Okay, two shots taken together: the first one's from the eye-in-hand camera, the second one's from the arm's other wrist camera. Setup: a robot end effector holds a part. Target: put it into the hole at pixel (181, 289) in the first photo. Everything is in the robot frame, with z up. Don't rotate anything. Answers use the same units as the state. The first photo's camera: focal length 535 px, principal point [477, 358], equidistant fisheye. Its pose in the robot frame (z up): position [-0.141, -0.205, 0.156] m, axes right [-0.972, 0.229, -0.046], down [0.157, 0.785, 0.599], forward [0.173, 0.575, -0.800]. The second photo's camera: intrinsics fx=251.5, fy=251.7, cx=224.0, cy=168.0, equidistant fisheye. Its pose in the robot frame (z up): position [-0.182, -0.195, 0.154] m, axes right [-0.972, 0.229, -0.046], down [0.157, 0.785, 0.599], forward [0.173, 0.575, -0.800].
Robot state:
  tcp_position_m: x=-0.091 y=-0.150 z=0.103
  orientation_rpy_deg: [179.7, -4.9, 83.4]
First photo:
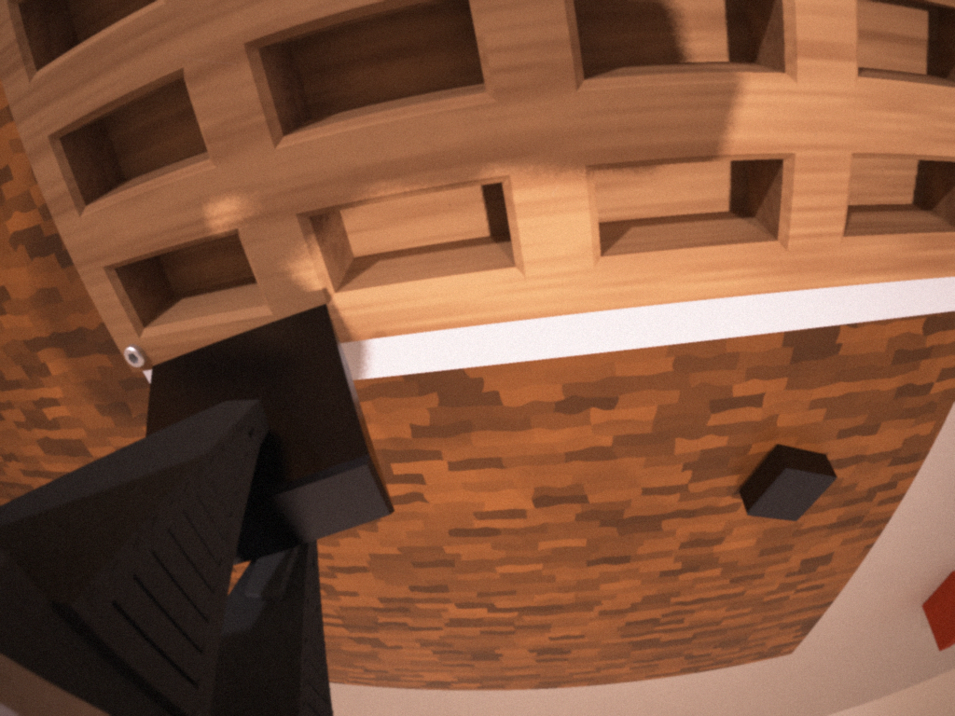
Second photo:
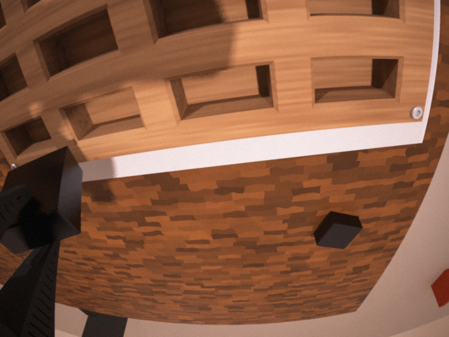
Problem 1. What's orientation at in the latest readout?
[179.7, -4.9, 83.4]
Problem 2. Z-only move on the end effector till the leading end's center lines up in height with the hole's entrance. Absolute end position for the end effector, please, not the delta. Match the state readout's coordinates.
x=-0.091 y=-0.150 z=0.088
